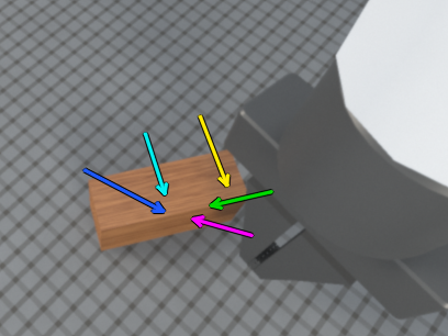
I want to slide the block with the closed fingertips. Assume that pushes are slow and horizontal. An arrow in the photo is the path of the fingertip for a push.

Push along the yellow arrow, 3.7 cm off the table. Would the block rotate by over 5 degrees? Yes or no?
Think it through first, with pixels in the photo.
The push goes from (200, 116) to (227, 185).
In the photo, it goes mostly down.
The center of mass is at (163, 201). Projected to the push's height, it's at (166, 193).
The push's line passes right of the center of mass.
Pushing down, right of the center of mass, turns it clockwise.
Answer: Yes
